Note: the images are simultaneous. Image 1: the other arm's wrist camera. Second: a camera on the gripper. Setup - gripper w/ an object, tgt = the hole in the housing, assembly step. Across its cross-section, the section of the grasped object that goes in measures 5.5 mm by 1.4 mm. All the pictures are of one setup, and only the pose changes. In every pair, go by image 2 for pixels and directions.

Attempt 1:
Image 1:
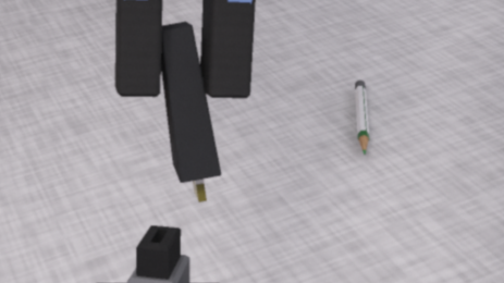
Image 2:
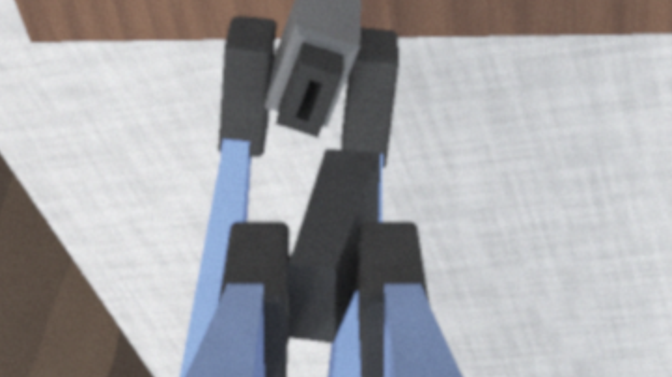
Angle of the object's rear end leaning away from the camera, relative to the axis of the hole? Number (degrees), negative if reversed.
-3

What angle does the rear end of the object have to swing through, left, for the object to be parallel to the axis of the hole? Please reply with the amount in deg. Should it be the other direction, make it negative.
-9

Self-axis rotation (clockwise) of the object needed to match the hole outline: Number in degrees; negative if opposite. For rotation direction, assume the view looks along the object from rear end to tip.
19

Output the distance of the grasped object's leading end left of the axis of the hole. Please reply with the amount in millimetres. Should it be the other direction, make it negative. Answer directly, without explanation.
-6.9

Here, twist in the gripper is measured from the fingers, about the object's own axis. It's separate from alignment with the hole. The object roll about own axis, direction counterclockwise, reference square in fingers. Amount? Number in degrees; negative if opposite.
0

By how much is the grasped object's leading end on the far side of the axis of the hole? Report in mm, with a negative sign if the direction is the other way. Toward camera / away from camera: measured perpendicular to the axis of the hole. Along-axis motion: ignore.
5.4

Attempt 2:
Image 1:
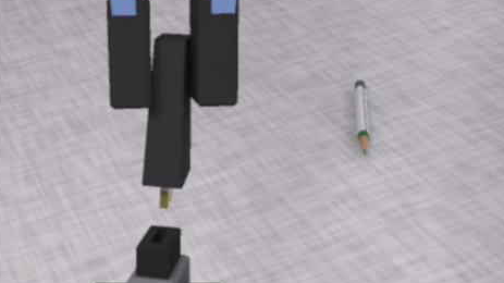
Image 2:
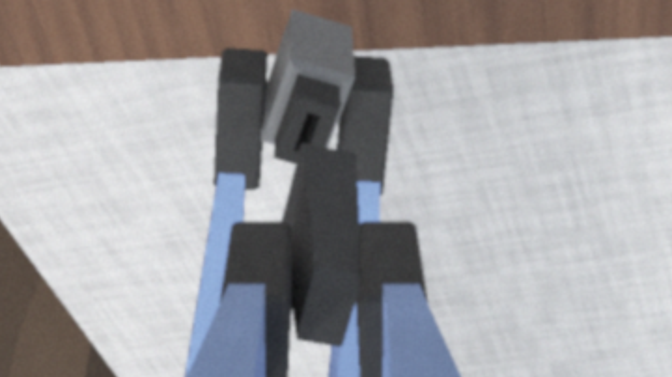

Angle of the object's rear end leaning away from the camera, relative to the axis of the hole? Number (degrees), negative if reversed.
-2

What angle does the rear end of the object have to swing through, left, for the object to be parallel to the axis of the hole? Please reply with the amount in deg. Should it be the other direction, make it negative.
3

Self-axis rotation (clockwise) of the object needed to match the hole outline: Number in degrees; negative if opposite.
5

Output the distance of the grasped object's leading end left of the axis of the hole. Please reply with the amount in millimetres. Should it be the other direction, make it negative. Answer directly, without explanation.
-1.1

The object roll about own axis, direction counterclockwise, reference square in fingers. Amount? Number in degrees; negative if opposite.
-13

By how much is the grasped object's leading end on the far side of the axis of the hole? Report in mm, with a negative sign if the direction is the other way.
1.8

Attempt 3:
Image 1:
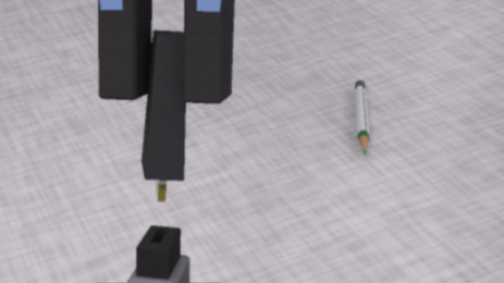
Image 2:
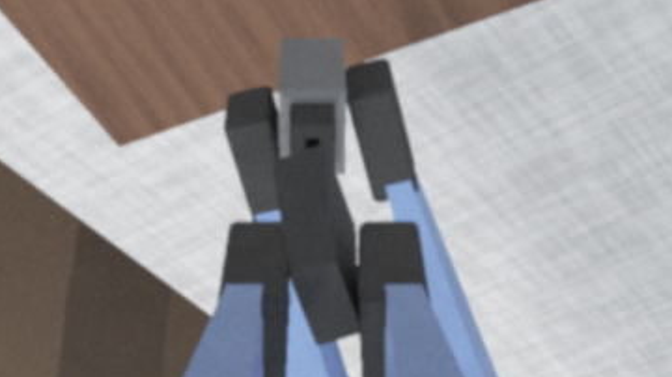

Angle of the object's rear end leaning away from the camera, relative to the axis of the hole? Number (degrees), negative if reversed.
-4

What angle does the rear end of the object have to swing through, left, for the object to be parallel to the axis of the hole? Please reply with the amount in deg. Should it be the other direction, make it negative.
3

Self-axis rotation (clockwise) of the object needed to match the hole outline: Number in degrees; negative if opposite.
18

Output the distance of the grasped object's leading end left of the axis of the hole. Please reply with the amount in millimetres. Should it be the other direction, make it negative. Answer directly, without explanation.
0.0

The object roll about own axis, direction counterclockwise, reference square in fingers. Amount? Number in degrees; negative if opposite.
18

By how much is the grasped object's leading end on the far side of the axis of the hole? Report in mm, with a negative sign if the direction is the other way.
-1.2

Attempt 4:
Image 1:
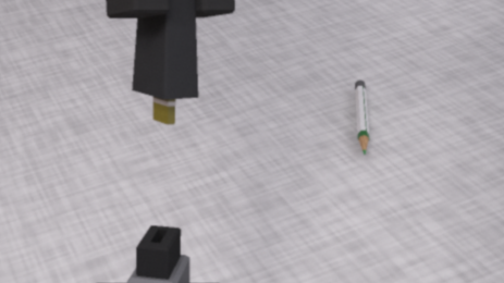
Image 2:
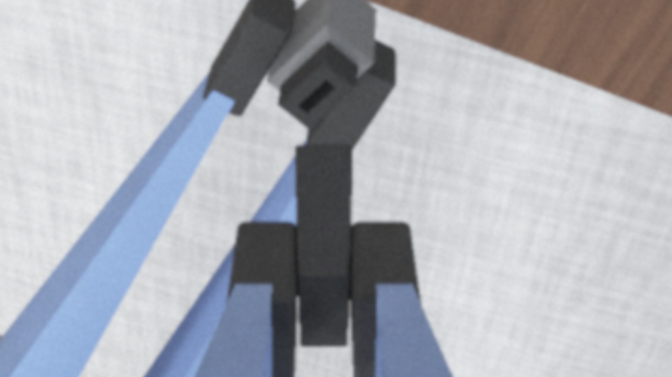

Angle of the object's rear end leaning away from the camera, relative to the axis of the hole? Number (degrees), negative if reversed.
-4

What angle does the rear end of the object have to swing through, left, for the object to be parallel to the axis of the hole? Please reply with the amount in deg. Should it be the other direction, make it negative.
3

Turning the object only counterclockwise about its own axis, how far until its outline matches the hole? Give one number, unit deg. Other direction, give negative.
-42

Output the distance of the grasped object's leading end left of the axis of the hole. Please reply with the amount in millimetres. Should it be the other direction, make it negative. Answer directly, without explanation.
-2.0

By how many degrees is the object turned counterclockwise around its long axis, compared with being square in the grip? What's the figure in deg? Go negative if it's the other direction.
0

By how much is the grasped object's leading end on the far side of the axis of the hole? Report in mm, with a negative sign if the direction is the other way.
-2.5

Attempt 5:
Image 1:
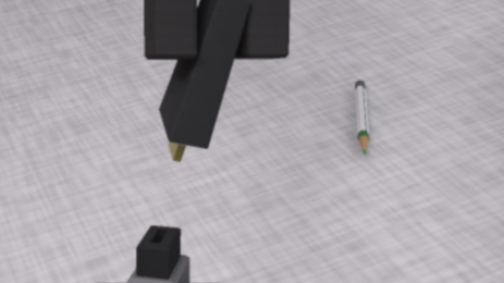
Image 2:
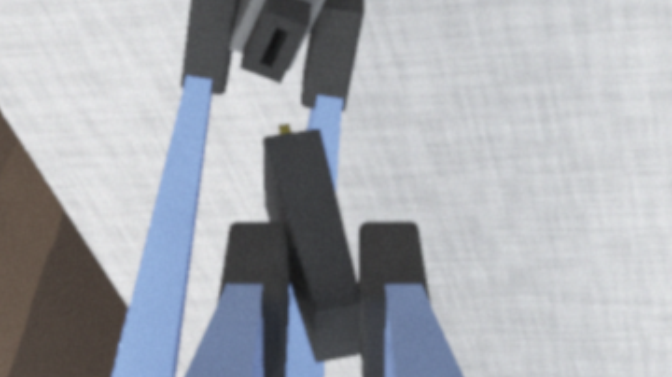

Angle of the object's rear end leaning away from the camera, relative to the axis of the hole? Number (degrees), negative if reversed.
10

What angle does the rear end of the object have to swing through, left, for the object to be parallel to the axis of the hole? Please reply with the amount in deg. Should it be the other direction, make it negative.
16

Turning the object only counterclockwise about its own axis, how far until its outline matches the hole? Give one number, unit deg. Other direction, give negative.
-23

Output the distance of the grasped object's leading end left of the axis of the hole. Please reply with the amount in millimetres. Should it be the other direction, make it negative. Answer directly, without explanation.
-2.5

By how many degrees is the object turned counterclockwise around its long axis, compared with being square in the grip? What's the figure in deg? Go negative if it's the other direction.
-1

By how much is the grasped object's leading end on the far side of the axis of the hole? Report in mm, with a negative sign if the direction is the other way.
3.0
